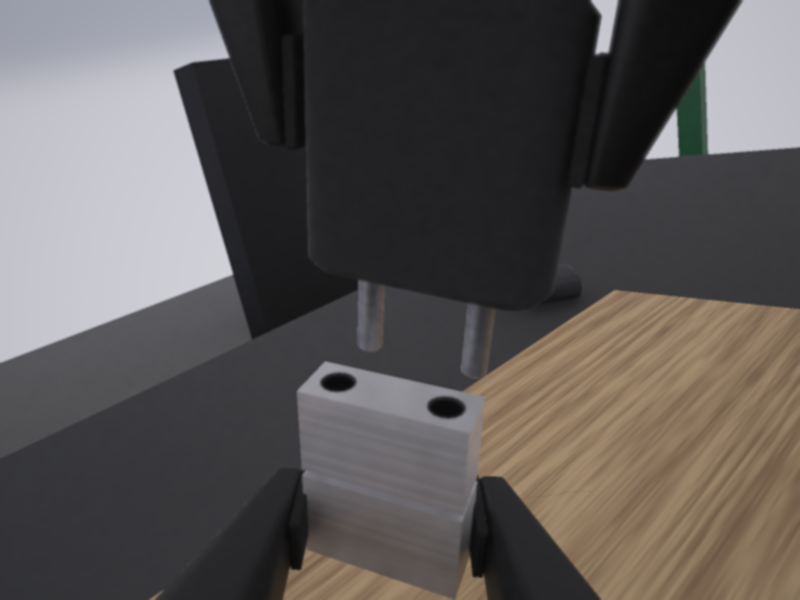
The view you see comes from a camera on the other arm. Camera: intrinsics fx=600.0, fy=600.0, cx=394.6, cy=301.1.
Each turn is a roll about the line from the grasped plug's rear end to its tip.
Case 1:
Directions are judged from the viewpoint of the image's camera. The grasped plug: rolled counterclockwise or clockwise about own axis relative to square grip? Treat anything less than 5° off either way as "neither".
neither
